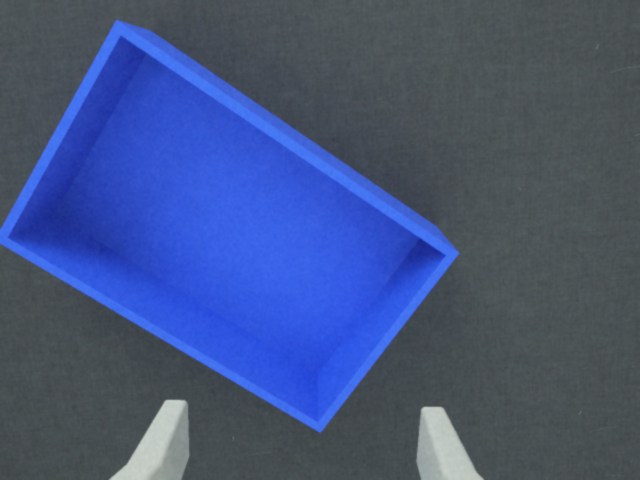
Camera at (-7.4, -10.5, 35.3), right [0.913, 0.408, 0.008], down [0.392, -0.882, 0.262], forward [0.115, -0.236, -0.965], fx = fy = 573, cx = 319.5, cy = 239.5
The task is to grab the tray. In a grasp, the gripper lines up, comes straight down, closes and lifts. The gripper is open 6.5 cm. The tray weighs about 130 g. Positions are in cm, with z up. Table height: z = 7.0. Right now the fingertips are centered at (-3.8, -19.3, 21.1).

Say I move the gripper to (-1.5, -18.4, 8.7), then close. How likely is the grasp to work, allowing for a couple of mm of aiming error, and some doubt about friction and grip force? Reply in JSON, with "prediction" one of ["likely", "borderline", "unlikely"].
{"prediction": "likely"}

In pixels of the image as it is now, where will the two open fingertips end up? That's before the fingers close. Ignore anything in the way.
(294, 284) and (426, 288)
